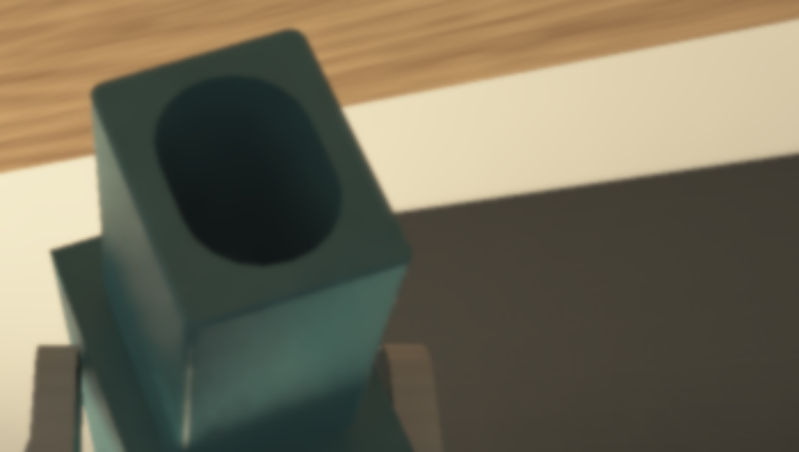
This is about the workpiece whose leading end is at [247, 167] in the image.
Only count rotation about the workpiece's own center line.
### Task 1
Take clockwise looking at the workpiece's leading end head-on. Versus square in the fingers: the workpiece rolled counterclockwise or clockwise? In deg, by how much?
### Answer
counterclockwise, 20 degrees

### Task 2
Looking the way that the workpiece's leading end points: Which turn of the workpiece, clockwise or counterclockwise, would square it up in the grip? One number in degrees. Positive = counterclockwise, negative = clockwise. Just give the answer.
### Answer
20

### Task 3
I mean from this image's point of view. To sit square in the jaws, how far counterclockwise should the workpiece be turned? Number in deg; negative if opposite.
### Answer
-20

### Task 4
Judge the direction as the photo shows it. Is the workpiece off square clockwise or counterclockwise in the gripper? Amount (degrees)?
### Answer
counterclockwise, 20 degrees
